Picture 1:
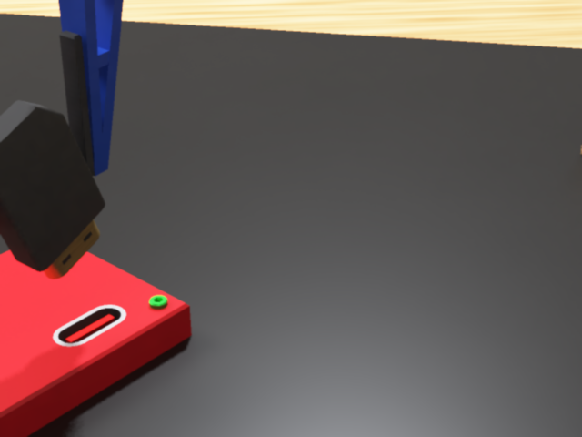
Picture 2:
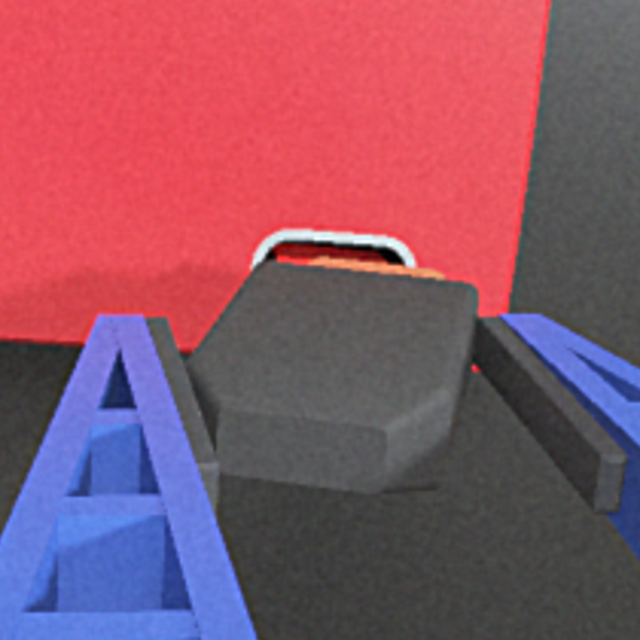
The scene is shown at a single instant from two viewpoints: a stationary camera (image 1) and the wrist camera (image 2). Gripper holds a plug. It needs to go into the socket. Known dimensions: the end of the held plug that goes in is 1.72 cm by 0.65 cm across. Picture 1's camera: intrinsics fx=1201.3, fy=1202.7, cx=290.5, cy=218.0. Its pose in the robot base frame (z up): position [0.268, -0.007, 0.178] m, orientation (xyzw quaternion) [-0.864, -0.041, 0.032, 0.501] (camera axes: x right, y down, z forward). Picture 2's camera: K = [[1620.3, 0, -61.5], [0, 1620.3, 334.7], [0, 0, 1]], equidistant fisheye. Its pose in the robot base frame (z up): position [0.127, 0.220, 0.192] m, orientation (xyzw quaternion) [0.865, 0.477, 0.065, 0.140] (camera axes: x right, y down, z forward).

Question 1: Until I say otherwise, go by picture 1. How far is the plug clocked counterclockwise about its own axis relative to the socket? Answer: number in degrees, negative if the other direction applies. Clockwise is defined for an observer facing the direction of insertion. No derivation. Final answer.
4
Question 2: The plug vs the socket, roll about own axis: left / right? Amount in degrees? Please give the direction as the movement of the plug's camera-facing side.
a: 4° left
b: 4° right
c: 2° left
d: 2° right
b
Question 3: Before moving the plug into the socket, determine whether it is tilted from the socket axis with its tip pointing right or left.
right
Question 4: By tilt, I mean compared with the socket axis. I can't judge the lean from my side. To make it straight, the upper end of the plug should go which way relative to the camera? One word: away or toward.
away
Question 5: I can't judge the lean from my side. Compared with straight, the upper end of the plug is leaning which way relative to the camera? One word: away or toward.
toward
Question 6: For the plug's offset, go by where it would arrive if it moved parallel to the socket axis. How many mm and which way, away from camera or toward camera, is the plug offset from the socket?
2 mm away from the camera.
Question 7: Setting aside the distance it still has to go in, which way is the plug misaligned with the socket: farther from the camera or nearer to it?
Farther
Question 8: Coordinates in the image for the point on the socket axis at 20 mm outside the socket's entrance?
(81, 255)
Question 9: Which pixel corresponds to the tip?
(72, 253)
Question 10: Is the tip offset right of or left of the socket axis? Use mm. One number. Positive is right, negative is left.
-2
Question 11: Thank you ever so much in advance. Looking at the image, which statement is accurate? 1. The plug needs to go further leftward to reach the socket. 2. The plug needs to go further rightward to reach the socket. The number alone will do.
2
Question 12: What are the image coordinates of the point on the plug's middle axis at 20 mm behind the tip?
(43, 197)
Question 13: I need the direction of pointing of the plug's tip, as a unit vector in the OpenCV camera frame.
[0.20, 0.65, 0.74]
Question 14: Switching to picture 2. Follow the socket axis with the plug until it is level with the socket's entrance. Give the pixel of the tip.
(336, 245)
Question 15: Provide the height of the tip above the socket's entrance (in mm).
20
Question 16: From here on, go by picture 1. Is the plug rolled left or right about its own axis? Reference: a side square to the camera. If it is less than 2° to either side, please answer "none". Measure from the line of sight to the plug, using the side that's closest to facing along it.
right
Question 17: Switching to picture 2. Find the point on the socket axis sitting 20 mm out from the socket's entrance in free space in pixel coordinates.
(373, 321)
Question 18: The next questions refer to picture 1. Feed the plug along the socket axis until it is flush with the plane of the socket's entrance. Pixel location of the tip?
(81, 320)
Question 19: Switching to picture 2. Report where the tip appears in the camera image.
(374, 291)
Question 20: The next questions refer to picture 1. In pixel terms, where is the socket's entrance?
(90, 325)
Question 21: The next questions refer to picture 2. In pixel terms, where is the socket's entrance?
(334, 271)
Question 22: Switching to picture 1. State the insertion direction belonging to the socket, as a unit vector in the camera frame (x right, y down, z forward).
[0.01, 0.87, 0.50]
